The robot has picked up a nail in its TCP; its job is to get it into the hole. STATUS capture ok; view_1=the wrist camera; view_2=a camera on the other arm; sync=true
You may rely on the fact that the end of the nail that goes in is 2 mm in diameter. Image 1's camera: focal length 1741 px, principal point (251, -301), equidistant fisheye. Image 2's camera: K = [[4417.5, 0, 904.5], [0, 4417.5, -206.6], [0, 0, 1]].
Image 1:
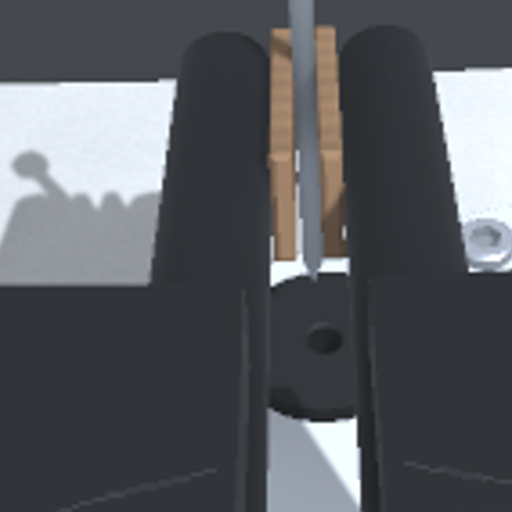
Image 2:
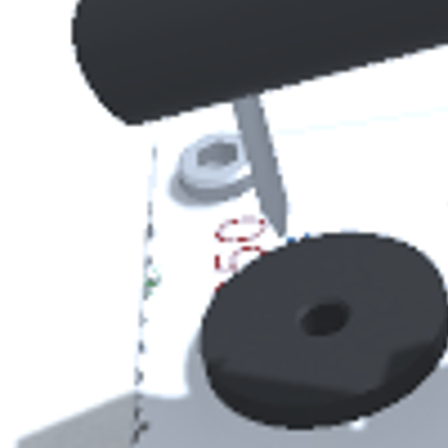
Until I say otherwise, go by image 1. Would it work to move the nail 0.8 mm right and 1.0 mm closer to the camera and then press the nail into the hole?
Yes. It's already straight, so go ahead.
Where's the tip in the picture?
(313, 279)
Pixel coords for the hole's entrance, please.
(324, 338)
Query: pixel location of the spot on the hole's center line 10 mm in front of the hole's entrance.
(322, 275)
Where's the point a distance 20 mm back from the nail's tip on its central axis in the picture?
(307, 136)
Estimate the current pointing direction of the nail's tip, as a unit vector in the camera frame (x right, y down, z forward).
[0.05, 0.86, 0.51]
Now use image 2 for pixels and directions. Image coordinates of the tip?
(283, 238)
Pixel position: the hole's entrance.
(323, 316)
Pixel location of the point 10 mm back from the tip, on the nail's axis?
(254, 130)
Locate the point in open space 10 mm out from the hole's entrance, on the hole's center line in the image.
(295, 211)
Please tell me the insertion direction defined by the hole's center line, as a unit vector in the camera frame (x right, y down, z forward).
[0.11, 0.80, 0.59]
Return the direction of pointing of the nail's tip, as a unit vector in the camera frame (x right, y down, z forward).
[0.11, 0.80, 0.59]
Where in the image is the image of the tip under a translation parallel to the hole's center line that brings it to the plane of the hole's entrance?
(306, 324)
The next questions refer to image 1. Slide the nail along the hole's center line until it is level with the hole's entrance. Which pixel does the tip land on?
(316, 330)
